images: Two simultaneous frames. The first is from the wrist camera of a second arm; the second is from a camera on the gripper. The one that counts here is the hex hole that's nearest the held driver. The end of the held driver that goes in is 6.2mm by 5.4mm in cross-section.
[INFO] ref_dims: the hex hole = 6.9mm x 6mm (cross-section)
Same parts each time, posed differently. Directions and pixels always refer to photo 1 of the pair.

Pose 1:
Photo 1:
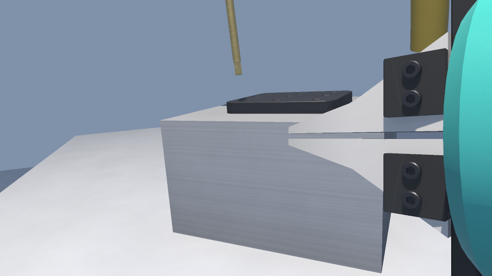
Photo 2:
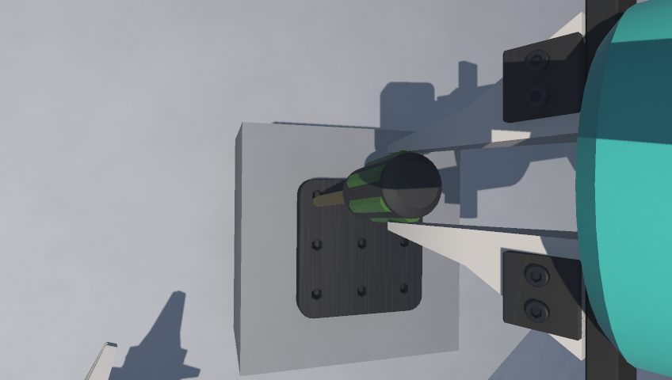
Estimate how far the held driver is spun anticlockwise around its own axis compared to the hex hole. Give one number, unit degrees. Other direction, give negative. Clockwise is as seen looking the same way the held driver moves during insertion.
-2
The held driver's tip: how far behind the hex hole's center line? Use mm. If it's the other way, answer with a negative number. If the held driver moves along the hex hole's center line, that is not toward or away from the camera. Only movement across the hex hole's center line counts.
-6.4
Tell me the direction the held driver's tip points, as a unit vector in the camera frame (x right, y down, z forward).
[0.12, 0.98, 0.17]

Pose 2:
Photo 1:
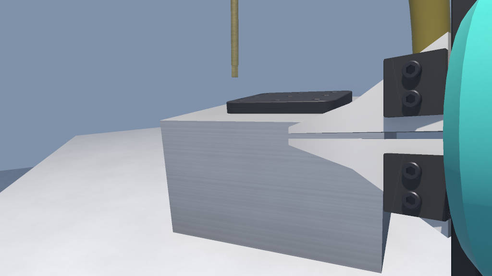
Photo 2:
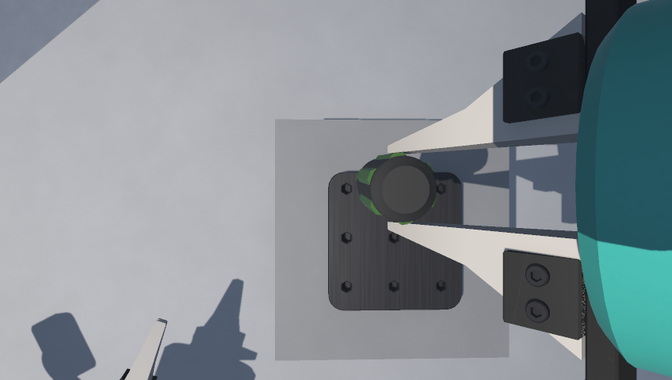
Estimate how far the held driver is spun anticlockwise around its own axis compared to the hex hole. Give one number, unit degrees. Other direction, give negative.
0
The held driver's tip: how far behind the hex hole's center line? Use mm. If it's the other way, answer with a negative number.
9.0
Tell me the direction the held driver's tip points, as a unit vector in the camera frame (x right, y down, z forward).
[0.00, 0.98, 0.21]
